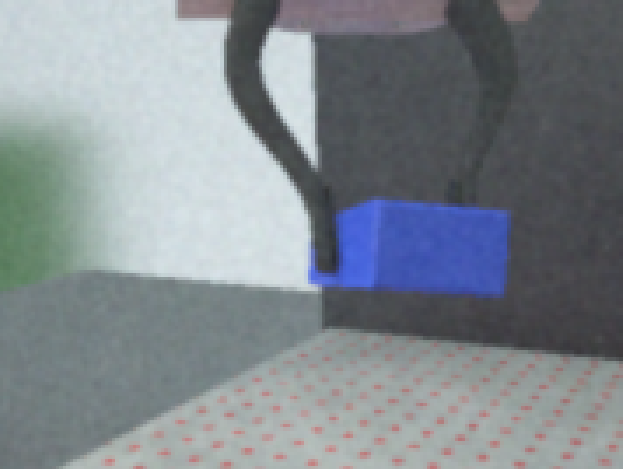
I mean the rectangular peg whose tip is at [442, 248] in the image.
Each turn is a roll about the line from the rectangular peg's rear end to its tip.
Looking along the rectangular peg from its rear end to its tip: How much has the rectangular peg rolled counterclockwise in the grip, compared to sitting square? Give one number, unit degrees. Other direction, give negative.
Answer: 7.6
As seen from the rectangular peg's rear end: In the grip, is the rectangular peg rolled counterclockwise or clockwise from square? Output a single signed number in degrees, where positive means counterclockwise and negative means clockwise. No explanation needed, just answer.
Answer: 7.6
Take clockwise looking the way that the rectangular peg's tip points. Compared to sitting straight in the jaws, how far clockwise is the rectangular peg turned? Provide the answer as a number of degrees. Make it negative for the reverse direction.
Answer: -7.6
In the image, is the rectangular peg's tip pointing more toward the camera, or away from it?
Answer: toward
